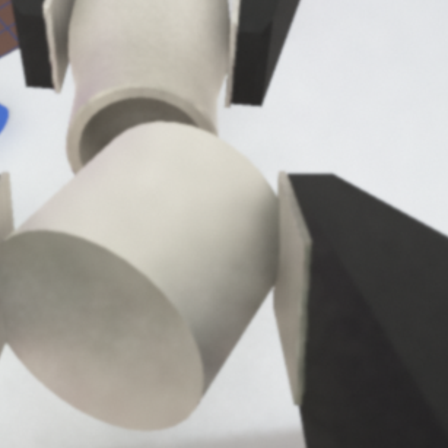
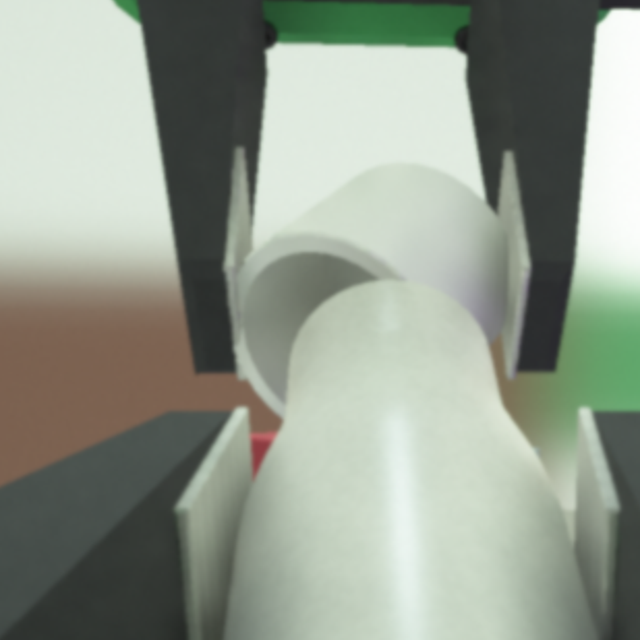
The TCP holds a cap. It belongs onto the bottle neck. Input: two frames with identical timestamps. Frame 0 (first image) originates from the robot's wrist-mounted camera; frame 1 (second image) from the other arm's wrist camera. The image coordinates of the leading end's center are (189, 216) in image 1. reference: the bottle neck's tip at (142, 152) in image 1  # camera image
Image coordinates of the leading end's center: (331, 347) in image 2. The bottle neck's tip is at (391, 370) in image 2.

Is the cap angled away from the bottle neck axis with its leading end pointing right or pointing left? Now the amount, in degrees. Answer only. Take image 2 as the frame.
left, 27°
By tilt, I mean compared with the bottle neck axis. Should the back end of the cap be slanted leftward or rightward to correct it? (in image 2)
It should be slanted leftward.
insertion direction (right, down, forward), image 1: [0.01, -0.62, 0.78]
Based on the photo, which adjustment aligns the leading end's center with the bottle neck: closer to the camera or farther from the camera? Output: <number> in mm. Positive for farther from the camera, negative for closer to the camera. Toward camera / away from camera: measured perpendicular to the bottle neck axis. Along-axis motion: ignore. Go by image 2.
-2.5
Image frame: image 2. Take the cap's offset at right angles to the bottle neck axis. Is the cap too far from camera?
Yes
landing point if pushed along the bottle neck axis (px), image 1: (189, 168)
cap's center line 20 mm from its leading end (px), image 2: (408, 275)
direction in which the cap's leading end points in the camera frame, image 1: [0.46, -0.53, 0.71]
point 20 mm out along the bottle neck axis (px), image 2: (385, 287)
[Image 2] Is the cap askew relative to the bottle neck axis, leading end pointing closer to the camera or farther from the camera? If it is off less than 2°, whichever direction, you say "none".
none
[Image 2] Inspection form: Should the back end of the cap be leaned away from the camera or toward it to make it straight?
The back end should be leaned 2° away from the camera.
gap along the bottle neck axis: 10.2 mm
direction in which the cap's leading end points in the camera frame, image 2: [-0.37, 0.51, -0.77]
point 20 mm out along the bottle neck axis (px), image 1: (135, 254)
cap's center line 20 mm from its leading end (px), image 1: (103, 319)
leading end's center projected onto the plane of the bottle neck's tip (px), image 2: (330, 393)
